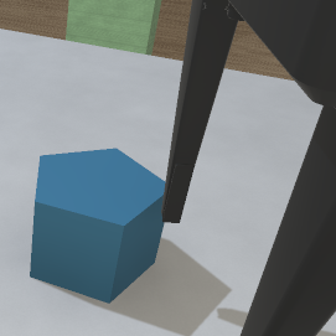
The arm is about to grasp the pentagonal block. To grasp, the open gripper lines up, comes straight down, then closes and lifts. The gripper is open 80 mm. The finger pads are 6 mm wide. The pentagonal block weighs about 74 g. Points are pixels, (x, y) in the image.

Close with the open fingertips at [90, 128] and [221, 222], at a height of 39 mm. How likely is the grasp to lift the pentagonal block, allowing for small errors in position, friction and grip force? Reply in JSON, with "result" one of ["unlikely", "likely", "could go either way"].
{"result": "could go either way"}
